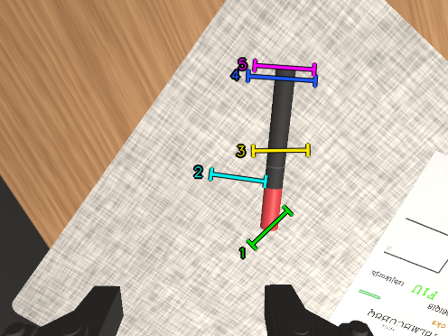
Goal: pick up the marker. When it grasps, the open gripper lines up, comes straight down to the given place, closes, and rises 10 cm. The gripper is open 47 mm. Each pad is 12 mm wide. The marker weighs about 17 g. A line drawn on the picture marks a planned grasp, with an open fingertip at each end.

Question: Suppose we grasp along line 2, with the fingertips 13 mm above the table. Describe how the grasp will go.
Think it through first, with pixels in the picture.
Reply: Open fingertips: (211, 174) and (265, 181)
Way in: a finger hits the marker at (274, 190).
Answer: A finger hits the marker on the way in.
